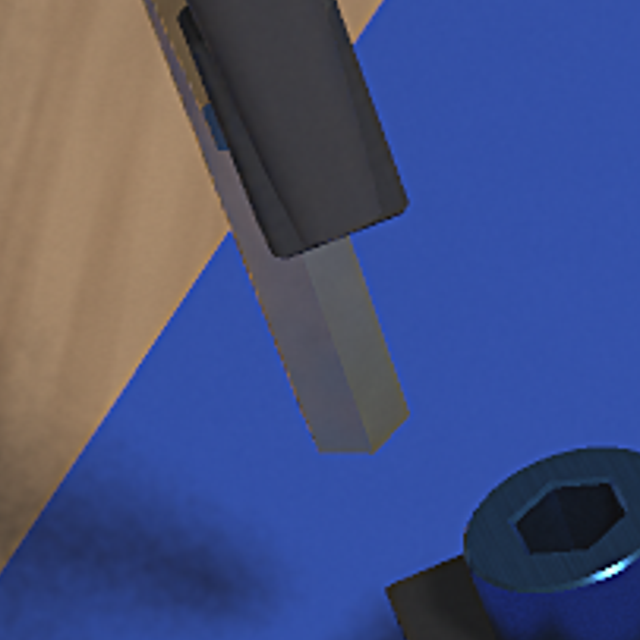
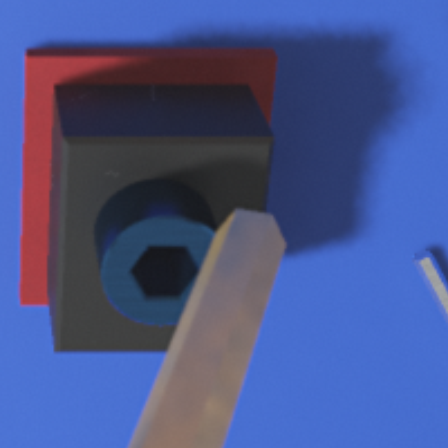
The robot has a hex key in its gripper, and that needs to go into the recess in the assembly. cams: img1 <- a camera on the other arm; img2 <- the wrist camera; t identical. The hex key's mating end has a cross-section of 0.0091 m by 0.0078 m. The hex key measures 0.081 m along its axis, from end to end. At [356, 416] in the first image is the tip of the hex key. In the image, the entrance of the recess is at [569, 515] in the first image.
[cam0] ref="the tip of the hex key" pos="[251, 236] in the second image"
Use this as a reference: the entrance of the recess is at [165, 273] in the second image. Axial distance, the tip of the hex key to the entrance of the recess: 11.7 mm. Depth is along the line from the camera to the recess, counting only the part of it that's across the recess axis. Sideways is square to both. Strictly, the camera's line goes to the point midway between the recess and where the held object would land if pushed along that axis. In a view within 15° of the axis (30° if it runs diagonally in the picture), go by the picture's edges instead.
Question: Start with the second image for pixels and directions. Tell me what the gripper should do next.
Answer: Swing the hex key's tail end 19° to the right and 8° further from the camera, pivoting on its leading end. Shift the hex key 13 mm to the left and 9 mm further from the camera. Then push it straight in.
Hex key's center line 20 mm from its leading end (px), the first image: [309, 286]
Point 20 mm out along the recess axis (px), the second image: [186, 353]
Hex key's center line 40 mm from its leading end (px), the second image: [189, 409]
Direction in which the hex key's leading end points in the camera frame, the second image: [0.35, -0.41, 0.84]
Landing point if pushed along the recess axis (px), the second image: [235, 194]
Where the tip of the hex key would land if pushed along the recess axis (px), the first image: [396, 519]
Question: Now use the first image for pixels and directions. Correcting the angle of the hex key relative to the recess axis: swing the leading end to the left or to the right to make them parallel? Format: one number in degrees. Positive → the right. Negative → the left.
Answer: 1
